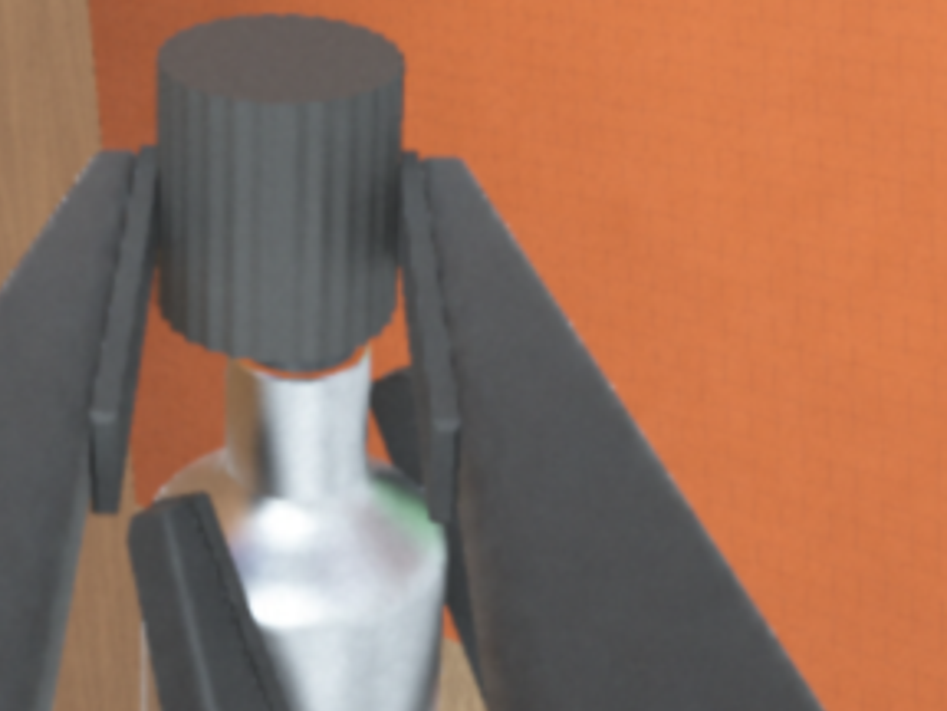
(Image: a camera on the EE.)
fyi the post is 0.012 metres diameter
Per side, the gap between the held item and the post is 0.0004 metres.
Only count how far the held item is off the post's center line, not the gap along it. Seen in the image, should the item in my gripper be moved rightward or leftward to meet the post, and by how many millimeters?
Rightward, 2 mm
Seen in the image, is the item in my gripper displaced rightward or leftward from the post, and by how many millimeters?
Leftward, 2 mm
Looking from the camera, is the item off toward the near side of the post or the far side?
Near side
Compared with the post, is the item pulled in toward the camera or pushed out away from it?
Pulled in
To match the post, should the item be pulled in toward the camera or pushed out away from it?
Pushed out
